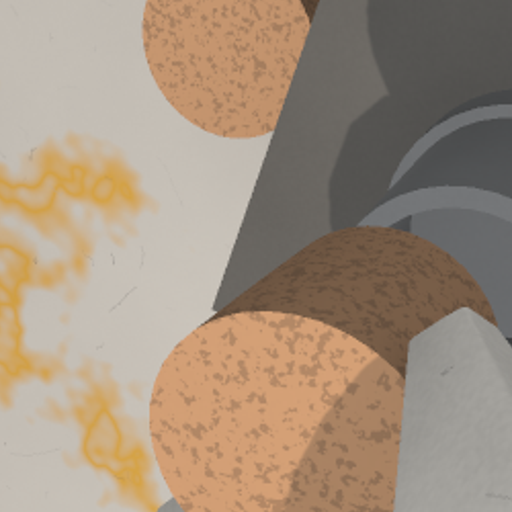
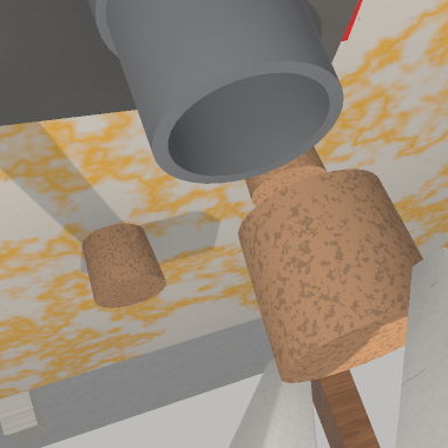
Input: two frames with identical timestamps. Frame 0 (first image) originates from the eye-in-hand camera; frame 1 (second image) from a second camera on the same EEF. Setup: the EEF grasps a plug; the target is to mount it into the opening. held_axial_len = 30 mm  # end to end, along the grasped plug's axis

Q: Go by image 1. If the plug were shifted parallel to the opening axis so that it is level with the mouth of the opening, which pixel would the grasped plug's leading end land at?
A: (426, 281)
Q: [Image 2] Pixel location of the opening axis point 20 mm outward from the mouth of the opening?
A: (285, 216)
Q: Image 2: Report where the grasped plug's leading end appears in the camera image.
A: (310, 212)
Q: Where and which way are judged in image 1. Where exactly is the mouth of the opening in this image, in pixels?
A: (460, 322)
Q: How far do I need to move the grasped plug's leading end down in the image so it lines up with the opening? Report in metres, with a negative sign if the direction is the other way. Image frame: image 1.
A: 0.0054
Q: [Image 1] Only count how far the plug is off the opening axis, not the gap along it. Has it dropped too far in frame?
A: No
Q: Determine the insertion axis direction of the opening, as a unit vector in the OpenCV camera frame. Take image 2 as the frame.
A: [-0.36, -0.90, 0.23]
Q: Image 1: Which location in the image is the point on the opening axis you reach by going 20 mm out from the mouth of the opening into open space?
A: (418, 389)
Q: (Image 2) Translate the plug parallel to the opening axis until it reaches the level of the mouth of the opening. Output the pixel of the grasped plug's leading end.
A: (278, 133)
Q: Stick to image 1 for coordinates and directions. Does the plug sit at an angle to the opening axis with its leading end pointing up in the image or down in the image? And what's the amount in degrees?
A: 0°
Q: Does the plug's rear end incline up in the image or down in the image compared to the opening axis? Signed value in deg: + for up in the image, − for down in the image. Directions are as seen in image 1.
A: 0
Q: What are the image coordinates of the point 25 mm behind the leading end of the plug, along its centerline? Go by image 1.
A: (308, 437)
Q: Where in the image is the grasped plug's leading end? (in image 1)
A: (383, 340)
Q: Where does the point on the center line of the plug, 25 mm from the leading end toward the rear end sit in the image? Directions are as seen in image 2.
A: (357, 324)
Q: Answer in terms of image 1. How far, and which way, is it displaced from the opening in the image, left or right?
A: 5.3 mm left
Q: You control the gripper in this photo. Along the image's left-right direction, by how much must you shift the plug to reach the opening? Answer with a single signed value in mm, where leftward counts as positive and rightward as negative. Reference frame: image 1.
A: -5.3 mm
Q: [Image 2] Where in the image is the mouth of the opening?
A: (251, 129)
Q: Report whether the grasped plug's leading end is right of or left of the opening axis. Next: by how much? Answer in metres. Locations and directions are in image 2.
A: right, 0.0049 m
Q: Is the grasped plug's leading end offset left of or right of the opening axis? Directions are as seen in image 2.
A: right
